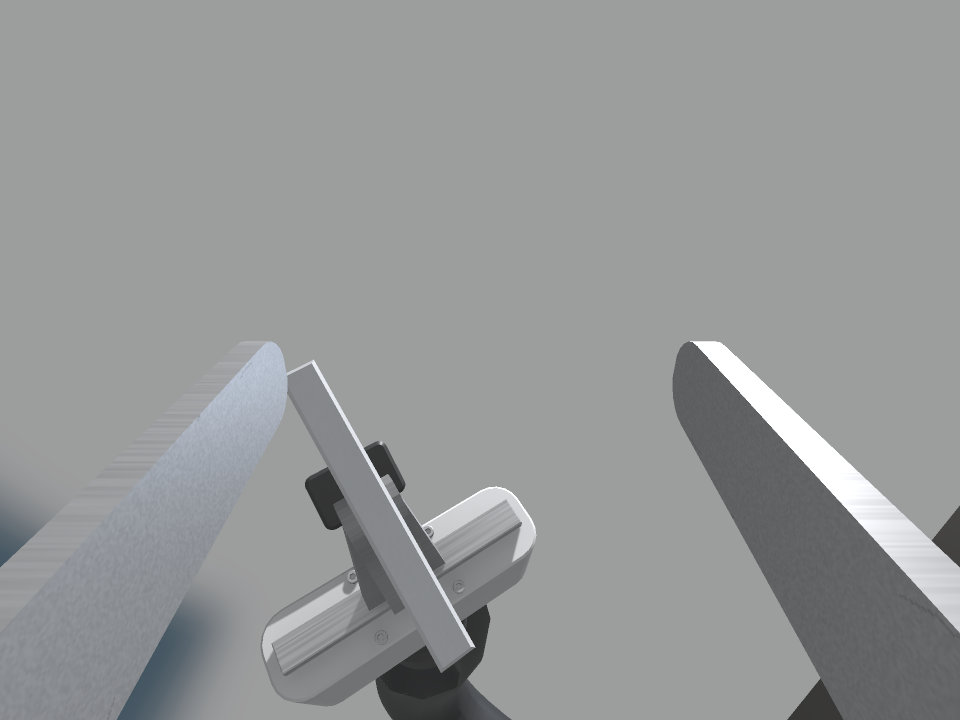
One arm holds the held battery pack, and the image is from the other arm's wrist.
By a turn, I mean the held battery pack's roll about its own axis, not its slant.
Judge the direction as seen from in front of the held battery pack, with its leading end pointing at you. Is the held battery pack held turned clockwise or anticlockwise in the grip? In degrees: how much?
anticlockwise, 2°

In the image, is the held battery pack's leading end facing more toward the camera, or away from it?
toward

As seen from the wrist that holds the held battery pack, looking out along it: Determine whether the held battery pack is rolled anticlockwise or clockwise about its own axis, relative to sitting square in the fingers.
clockwise

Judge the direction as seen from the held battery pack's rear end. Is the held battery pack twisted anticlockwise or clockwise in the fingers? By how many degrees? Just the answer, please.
clockwise, 2°
